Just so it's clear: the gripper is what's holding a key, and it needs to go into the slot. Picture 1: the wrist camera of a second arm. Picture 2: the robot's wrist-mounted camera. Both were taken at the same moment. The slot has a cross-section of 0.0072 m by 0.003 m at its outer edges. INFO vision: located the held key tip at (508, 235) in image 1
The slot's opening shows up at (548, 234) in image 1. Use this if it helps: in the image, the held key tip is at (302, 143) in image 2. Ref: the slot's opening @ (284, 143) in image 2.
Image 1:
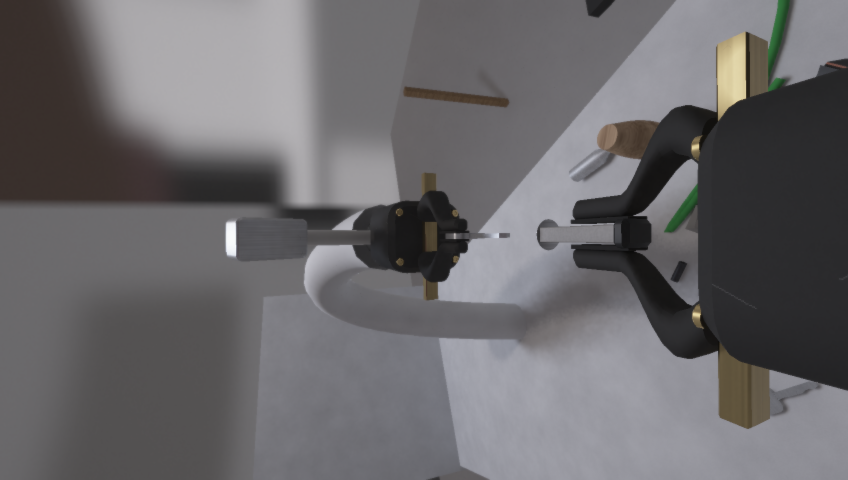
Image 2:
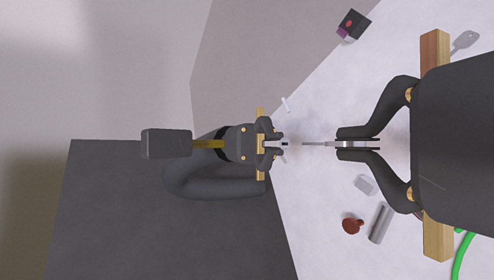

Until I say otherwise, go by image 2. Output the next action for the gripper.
It's lined up and straight, so slide it straight in.
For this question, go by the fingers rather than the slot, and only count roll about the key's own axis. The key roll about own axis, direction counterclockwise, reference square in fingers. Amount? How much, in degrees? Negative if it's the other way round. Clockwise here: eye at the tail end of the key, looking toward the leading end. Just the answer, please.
0
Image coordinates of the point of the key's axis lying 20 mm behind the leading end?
(320, 143)
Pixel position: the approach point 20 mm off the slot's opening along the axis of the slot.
(298, 143)
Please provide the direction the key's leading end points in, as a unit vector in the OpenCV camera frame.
[-0.39, 0.02, 0.92]
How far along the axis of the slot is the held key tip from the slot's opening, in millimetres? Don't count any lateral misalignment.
25 mm
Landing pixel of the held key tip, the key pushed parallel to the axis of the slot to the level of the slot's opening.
(284, 143)
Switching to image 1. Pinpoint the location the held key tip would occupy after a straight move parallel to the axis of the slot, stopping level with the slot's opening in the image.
(548, 234)
